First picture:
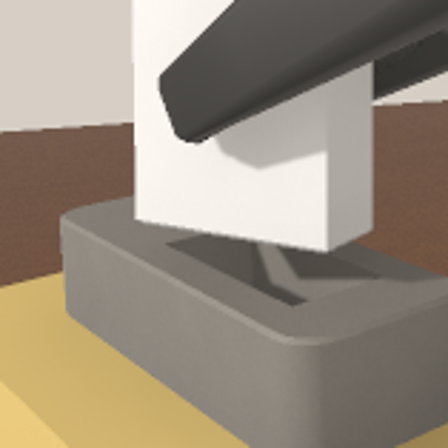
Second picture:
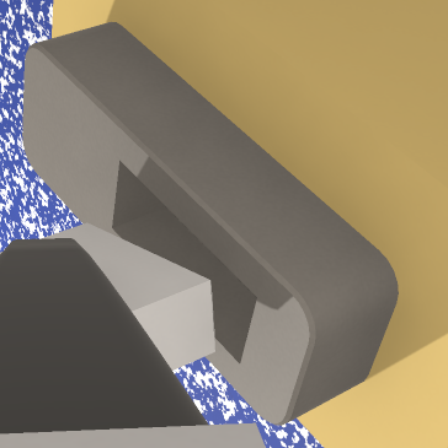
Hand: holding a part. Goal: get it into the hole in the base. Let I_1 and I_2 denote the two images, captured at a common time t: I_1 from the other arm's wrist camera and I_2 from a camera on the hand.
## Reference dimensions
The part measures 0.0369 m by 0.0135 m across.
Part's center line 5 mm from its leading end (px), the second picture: (128, 291)
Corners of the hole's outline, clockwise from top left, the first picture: (164, 243), (249, 222), (384, 276), (291, 306)
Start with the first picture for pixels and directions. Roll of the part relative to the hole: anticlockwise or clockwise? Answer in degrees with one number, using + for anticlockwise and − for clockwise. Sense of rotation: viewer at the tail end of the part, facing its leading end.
23
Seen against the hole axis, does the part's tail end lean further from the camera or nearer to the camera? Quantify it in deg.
1 deg further
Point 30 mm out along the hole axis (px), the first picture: (258, 79)
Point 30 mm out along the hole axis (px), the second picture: (35, 320)
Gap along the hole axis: 6 mm
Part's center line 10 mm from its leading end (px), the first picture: (252, 167)
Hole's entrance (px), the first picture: (268, 259)
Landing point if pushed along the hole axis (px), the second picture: (177, 271)
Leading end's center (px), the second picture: (150, 282)
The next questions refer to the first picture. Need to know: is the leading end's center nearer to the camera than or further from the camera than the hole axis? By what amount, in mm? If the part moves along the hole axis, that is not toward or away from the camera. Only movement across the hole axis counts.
2 mm nearer
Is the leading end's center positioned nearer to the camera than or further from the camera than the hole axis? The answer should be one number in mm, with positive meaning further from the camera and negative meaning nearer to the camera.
-2
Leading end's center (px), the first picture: (252, 228)
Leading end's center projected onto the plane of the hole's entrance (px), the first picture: (254, 263)
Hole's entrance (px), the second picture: (178, 259)
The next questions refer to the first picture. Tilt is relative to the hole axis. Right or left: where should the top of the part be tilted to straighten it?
left
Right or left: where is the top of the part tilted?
right
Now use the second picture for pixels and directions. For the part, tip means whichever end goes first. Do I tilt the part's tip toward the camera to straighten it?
Yes.
